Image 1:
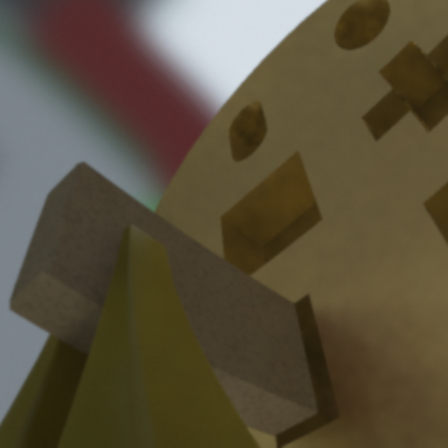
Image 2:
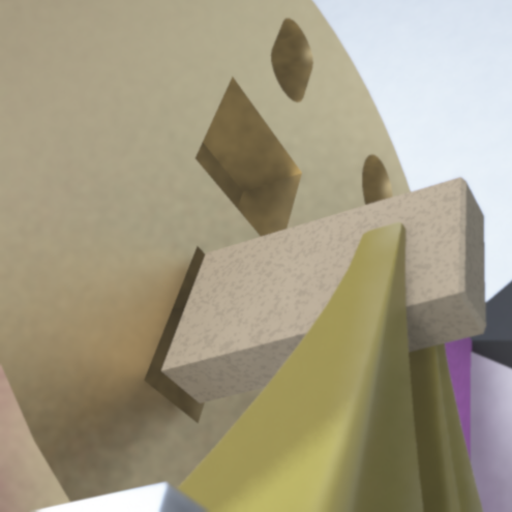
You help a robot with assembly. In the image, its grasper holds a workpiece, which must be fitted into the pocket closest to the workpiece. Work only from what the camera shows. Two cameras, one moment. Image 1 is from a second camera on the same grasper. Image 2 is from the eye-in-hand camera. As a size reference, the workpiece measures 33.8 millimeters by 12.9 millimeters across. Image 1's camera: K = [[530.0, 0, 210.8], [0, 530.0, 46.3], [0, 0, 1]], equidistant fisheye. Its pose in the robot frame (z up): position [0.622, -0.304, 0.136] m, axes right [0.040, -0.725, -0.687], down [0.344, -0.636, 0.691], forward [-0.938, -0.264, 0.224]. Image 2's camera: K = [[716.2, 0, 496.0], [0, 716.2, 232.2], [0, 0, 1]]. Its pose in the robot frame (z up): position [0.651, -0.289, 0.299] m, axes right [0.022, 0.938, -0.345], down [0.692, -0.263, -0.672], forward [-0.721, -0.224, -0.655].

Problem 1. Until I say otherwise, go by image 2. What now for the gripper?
It's lined up and straight, so guide it straight in.
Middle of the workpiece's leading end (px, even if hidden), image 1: (287, 367)
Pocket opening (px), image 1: (294, 367)
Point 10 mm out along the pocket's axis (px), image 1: (266, 353)
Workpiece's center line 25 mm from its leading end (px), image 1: (211, 328)
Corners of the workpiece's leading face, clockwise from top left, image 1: (262, 330), (294, 309), (316, 412), (278, 432)
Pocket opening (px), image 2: (197, 330)
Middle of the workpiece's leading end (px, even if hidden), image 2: (199, 325)
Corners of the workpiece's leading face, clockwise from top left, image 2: (203, 259), (231, 288), (195, 398), (161, 370)
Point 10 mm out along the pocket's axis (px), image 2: (234, 319)
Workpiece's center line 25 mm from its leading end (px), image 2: (295, 299)
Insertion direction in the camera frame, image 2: [-0.94, 0.26, 0.22]
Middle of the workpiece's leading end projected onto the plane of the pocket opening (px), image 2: (194, 327)
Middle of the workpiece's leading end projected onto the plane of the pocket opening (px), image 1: (291, 369)
